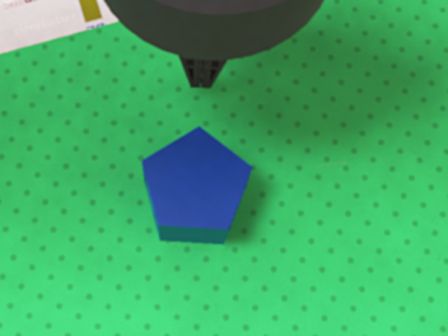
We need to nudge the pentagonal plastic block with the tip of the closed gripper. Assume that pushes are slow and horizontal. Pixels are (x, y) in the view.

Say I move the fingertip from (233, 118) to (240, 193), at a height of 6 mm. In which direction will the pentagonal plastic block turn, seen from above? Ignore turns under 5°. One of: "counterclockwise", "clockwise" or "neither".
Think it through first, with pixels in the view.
In the view, it goes mostly down.
The center of mass is at (195, 191). Projected to the push's height, it's at (194, 196).
The push's line passes right of the center of mass.
Pushing down, right of the center of mass, turns it clockwise.
Answer: clockwise
